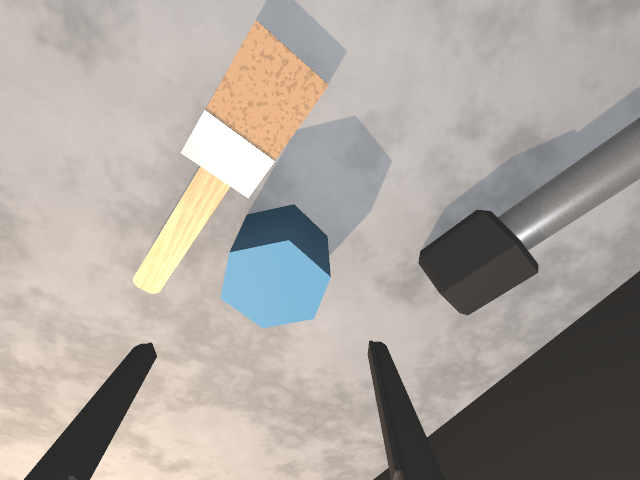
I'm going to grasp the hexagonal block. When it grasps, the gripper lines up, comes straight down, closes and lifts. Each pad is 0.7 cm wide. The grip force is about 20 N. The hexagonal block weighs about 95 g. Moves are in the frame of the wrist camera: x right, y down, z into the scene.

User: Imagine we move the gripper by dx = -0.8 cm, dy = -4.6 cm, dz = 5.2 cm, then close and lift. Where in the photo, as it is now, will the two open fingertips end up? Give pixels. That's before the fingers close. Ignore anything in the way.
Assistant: (193, 224) and (336, 224)

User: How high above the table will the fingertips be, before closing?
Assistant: 2.9 cm

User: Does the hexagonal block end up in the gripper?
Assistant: No

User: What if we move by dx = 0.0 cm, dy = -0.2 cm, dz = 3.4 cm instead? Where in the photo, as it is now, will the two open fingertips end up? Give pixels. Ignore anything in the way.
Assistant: (195, 317) and (356, 316)

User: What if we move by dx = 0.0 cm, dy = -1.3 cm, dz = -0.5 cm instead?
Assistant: (147, 315) and (370, 313)

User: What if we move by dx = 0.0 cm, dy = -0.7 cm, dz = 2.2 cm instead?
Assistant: (183, 313) and (359, 312)

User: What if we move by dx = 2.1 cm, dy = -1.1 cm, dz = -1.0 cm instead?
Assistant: (203, 325) and (439, 323)

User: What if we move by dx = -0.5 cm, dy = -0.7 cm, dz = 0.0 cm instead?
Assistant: (139, 328) and (352, 326)

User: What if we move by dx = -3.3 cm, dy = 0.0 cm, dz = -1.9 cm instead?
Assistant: (5, 372) and (264, 369)

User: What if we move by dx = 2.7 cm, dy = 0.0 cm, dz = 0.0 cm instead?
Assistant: (234, 349) and (446, 347)

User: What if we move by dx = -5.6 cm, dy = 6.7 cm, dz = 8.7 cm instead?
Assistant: (140, 405) and (257, 403)
